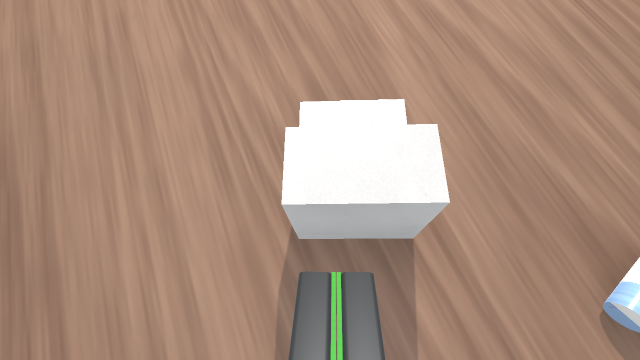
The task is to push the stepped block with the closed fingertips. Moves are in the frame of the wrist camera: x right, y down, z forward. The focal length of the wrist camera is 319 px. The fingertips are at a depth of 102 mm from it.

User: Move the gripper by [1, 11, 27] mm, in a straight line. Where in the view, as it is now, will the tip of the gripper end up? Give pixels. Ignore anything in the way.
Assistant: [336, 294]

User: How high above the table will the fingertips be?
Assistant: 19 mm

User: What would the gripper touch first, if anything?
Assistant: Nothing

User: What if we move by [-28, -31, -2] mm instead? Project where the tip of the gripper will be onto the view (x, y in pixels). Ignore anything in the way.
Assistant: [246, 192]

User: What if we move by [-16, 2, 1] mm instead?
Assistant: [288, 295]

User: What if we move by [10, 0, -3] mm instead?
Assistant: [367, 293]

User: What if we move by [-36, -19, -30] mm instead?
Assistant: [186, 248]
